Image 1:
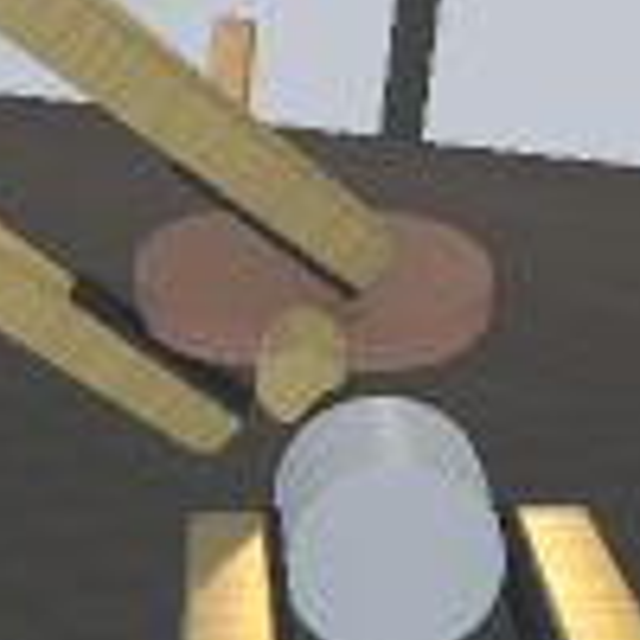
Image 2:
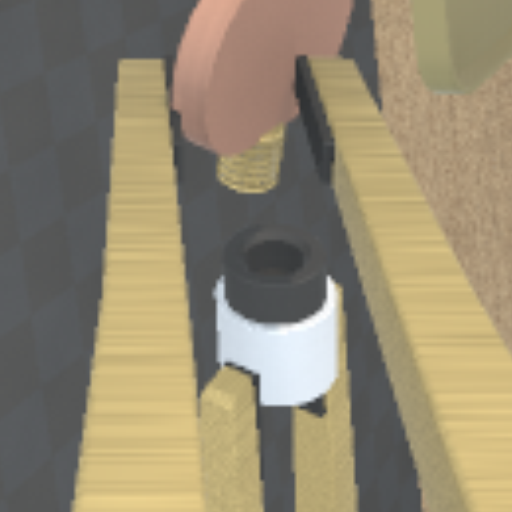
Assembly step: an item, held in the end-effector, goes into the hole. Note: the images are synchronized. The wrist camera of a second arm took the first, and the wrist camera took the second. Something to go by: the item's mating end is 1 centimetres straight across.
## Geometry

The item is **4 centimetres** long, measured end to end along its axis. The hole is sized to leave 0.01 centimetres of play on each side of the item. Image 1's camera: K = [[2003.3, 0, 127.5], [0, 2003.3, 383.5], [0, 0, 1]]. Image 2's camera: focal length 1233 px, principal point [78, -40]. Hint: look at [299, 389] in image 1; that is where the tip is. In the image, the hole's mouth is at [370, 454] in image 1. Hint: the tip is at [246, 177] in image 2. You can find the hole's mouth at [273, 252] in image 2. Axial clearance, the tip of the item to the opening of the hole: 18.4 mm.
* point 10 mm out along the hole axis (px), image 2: [271, 202]
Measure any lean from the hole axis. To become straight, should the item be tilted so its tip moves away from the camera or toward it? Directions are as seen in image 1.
It should be tilted so its tip moves toward the camera.
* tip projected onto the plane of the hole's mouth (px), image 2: [250, 271]
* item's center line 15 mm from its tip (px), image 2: [259, 94]
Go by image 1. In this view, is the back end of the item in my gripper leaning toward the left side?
No
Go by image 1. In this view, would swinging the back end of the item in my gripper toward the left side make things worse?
No
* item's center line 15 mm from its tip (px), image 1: [306, 323]
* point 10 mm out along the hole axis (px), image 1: [362, 414]
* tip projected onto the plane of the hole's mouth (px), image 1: [309, 460]
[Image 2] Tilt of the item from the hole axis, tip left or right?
left
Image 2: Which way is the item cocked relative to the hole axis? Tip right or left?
left
